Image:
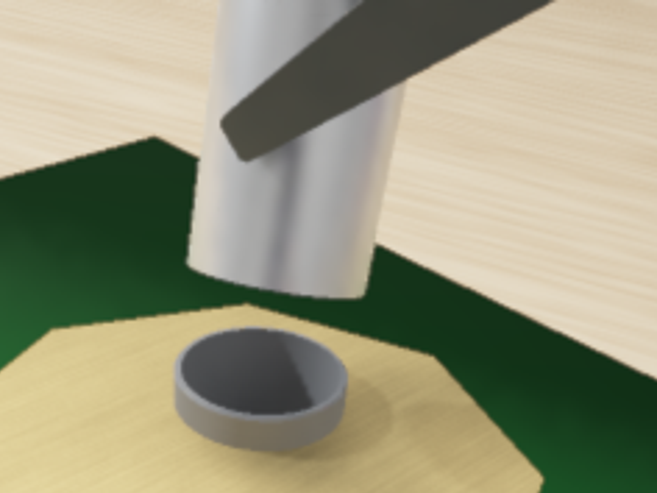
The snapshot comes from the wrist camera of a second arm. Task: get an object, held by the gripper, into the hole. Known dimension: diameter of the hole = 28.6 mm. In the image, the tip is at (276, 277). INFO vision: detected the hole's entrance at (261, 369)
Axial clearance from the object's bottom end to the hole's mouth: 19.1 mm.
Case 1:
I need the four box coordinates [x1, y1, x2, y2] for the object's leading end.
[188, 258, 363, 297]

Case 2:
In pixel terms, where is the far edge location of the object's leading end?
(274, 265)

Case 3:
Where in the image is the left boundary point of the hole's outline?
(181, 363)

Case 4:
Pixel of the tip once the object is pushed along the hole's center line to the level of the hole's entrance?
(268, 384)

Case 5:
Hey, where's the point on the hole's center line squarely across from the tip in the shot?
(268, 263)

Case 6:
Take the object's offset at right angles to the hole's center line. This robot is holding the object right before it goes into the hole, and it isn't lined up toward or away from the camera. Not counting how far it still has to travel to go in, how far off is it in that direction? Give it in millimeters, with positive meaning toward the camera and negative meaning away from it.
+4.7 mm

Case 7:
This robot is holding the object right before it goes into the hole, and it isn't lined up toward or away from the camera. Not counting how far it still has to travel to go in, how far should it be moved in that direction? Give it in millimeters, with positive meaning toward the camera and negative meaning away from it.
-4.7 mm

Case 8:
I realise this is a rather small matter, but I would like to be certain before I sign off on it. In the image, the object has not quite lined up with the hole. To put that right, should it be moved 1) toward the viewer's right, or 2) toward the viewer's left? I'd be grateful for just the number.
2

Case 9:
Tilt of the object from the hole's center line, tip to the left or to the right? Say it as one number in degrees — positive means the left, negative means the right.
5

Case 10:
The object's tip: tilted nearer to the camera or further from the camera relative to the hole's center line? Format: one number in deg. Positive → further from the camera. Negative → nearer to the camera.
-18
